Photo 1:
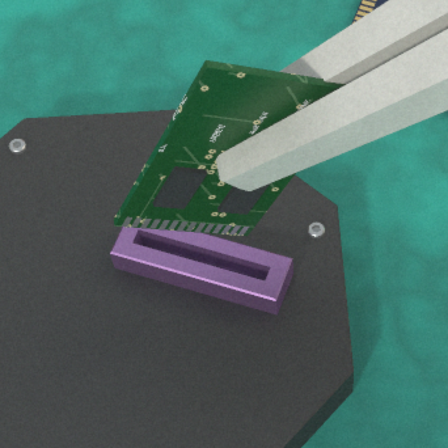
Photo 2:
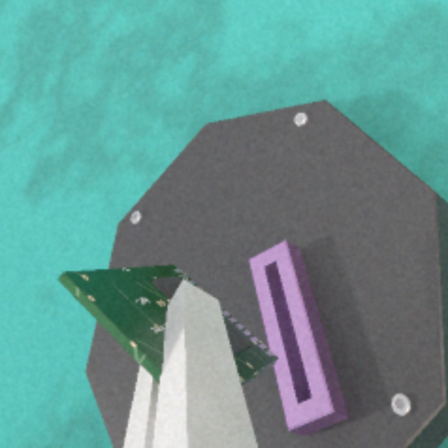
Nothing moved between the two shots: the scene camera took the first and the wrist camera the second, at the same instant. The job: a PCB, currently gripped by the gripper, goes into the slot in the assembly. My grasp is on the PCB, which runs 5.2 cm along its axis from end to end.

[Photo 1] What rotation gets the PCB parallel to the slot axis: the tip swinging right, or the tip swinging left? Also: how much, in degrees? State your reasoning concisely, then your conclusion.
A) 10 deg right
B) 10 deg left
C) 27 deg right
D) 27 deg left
Tip at (182, 228)
50 mm back along its center line: (281, 81)
If it were straight, that would be at (147, 72)
The difference has a component of 130.7 px right
At about 5.78 px/mm, that's 130.7 / 5.78 = 22.6 mm
Its back end leans asin(22.6 / 50) = 27° that way, so its tip points left
Answer: C
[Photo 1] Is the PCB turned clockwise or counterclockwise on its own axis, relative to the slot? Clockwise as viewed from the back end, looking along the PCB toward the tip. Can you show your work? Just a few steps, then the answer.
Across its tip, its midline runs from (113, 223) to (246, 233)
Matched to the slot, that would run from (118, 192) to (244, 263)
So it's rolled about 30° counterclockwise
Answer: counterclockwise
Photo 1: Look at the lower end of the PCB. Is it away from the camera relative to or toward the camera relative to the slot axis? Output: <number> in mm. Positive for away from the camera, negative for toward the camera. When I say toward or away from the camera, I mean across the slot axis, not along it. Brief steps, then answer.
Photo 1: tip at (182, 228), slot at (201, 255)
Photo 2: tip at (222, 312), slot at (286, 327)
Let g be the gap along the axis, d the offset away from photo 1's camera, and s the offset to the right in photo 1
s ≈ -2.8 mm
In photo 1 it looks 6.1 mm out along the axis: 0.52 g + 0.86 d + 0.01 s = 6.1
In photo 2 it looks 13.7 mm out along the axis: 0.57 g - 0.24 d - 0.79 s = 13.7
Solving: g = 18.5 mm, d = -4.0 mm
Answer: -4.0
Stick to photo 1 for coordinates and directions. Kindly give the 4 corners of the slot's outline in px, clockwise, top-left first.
(138, 229), (270, 267), (265, 281), (132, 242)
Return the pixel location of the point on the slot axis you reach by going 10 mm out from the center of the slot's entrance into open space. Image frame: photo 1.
(196, 231)
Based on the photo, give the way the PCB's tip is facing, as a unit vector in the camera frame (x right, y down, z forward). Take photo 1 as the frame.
[-0.47, 0.41, 0.78]
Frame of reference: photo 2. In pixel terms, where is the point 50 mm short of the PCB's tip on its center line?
(127, 339)
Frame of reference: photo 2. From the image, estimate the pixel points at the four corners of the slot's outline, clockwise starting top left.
(263, 266), (276, 260), (312, 397), (297, 404)
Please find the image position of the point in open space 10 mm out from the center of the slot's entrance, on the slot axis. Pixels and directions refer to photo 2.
(262, 315)
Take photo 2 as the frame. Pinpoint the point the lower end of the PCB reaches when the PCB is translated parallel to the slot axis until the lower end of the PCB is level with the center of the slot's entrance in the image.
(268, 333)
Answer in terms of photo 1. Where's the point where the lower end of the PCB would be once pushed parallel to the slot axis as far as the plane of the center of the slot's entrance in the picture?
(192, 272)
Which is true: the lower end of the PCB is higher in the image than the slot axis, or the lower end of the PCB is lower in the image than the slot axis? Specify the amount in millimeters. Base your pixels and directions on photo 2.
lower, 2.9 mm
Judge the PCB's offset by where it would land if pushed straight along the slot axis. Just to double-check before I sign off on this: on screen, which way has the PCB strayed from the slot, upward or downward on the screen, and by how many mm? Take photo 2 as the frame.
Downward, 2.9 mm
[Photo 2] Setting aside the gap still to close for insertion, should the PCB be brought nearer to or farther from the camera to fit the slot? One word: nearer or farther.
nearer
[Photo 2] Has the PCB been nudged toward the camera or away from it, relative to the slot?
Away from it
